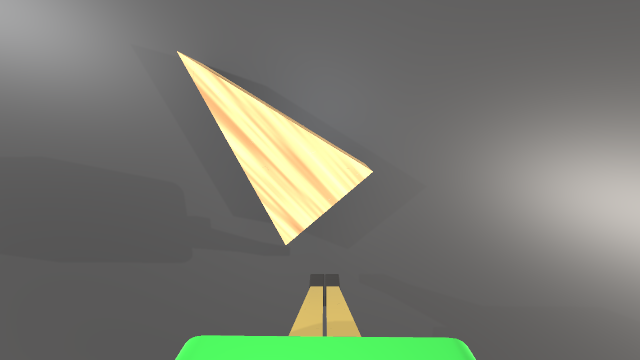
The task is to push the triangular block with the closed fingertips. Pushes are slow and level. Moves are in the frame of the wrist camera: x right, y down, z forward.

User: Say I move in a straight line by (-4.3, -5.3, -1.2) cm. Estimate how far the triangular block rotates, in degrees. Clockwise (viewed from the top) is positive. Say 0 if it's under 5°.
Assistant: 31

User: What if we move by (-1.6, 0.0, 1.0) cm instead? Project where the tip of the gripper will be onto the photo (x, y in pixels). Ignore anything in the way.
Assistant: (301, 272)

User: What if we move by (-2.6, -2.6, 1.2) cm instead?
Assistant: (288, 235)

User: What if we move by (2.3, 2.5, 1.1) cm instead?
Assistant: (356, 307)

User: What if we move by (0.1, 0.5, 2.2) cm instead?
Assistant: (325, 274)

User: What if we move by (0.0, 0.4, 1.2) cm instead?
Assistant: (324, 277)
